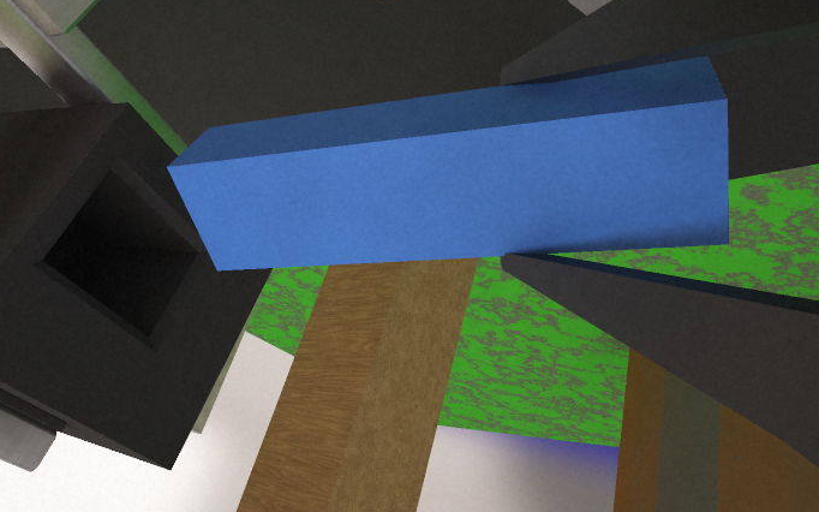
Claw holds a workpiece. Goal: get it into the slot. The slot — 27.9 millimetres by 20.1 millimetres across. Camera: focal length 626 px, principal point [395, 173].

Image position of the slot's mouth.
[137, 256]
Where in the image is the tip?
[212, 198]
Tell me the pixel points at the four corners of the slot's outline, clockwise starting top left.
[117, 168], [205, 252], [155, 338], [49, 261]
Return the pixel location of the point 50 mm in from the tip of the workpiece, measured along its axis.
[470, 173]
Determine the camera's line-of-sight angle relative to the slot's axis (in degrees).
38 degrees
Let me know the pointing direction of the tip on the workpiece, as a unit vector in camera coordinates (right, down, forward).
[-0.94, 0.10, 0.34]
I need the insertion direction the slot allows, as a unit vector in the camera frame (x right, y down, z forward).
[-0.87, 0.00, 0.50]
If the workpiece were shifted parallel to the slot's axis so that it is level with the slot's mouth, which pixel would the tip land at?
[166, 197]
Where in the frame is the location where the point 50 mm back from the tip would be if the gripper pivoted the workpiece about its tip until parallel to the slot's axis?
[453, 206]
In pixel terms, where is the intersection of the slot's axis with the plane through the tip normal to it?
[184, 261]
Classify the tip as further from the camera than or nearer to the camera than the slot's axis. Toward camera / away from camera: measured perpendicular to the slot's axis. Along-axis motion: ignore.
further
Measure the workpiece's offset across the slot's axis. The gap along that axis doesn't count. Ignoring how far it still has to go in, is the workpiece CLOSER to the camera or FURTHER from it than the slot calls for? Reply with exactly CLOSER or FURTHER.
FURTHER
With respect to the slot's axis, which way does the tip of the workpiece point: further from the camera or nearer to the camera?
nearer
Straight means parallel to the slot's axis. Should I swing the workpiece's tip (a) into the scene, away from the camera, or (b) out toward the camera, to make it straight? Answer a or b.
a
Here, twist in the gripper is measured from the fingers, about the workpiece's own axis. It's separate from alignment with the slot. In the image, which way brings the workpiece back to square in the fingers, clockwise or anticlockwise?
clockwise
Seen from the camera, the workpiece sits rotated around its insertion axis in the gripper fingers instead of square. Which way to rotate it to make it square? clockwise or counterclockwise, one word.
clockwise
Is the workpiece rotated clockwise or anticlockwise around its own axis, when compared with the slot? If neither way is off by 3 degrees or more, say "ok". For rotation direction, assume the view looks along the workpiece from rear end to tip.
clockwise
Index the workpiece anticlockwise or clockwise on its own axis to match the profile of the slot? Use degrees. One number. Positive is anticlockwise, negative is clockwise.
19
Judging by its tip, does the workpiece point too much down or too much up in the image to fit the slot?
down
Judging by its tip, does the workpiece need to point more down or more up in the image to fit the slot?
up
